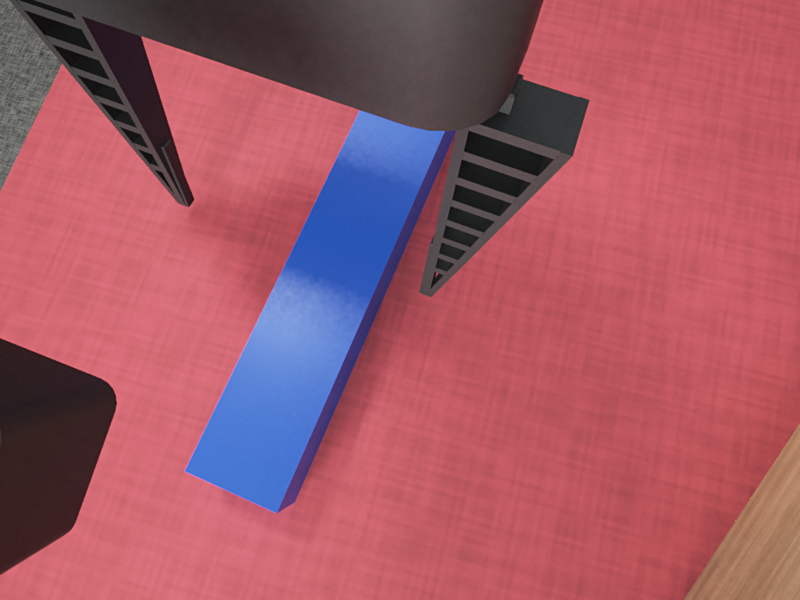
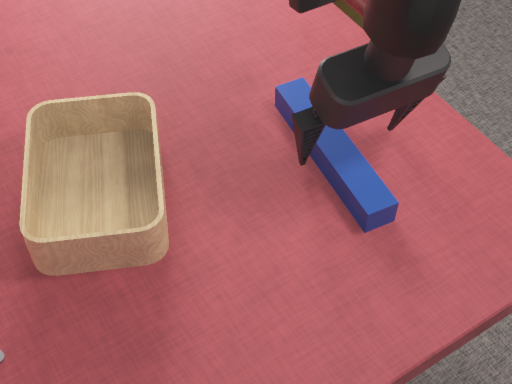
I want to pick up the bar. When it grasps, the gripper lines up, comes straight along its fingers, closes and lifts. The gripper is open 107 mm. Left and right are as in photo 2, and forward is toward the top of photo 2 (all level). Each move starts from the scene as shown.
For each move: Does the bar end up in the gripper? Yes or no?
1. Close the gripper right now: Yes
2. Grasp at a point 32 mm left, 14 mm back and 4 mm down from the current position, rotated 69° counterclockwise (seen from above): No
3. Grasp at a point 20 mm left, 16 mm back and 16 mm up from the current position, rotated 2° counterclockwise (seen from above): Yes
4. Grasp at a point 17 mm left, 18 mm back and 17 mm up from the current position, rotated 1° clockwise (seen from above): Yes
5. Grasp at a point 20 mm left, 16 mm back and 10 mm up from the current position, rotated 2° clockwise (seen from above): Yes
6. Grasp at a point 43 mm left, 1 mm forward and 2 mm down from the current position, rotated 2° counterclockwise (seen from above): Yes
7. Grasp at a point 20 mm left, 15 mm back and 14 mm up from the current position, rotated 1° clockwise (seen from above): Yes
